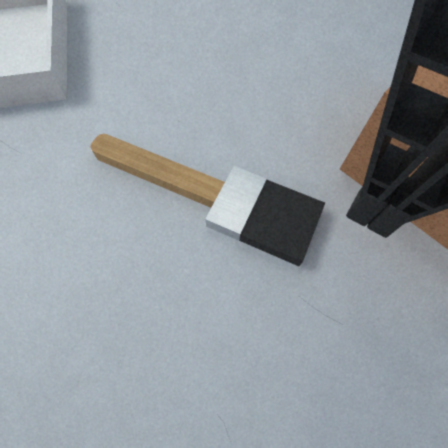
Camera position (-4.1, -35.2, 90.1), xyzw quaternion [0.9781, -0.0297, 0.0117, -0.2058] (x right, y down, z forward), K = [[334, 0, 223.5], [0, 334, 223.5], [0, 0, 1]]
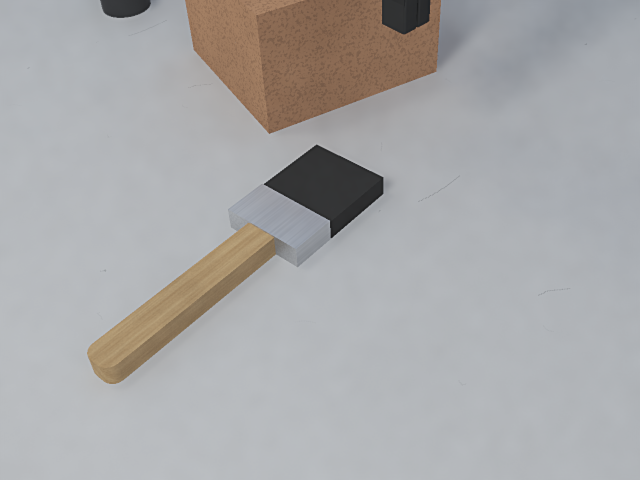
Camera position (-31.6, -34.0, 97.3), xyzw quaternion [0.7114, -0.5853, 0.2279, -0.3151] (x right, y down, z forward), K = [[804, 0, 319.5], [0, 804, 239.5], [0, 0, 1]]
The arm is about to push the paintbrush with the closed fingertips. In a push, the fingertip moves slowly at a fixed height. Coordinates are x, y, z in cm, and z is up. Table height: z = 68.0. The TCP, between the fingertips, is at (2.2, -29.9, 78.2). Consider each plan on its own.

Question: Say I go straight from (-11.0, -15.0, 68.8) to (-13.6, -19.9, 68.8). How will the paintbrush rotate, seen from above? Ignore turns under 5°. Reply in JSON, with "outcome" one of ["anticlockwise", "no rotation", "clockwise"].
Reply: {"outcome": "anticlockwise"}

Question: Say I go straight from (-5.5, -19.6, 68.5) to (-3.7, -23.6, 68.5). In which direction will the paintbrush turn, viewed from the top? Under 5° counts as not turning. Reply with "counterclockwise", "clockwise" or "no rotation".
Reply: counterclockwise

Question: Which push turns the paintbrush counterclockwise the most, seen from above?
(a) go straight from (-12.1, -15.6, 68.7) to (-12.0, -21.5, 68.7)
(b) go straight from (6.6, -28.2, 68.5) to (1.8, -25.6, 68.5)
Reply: (a)

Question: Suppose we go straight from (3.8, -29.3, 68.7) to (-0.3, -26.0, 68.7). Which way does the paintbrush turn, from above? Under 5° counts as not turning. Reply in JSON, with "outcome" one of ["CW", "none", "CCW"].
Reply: {"outcome": "none"}

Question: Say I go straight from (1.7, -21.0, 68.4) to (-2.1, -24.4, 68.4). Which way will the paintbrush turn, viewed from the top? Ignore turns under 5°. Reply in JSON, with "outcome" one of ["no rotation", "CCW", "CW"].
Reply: {"outcome": "CW"}

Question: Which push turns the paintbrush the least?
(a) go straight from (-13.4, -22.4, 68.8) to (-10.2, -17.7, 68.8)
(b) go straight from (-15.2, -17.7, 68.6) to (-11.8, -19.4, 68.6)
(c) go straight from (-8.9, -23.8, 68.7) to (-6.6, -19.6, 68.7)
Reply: (b)

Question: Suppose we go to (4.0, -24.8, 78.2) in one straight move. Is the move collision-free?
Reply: Yes

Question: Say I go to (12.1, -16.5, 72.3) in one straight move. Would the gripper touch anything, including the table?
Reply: Yes.

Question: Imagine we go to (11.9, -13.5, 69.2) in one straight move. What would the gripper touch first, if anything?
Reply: The box

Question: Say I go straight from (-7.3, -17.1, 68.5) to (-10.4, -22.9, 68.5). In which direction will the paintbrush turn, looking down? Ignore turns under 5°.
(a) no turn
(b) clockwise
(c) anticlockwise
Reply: c

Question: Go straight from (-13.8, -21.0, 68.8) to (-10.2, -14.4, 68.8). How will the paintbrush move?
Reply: It slides, and turns clockwise by about 30° (seen from above).

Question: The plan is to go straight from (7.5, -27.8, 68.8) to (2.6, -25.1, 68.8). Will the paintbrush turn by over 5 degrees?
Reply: No
